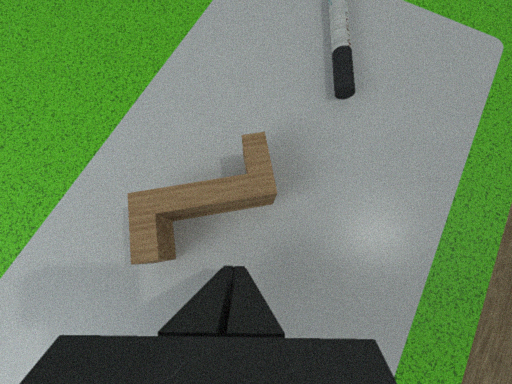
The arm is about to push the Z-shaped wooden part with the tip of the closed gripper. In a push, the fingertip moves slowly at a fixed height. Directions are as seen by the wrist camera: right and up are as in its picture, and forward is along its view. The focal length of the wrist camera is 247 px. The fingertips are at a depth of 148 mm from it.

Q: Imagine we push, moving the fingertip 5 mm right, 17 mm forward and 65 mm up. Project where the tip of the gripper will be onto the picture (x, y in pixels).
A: (243, 171)

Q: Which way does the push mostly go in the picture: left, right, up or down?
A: up

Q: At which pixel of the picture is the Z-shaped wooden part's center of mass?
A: (207, 199)

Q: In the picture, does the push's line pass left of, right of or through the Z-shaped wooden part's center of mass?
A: Right of it

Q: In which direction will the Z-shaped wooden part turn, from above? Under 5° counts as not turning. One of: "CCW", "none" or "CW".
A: CCW

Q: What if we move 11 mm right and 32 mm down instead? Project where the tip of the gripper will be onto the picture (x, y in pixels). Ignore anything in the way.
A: (251, 331)
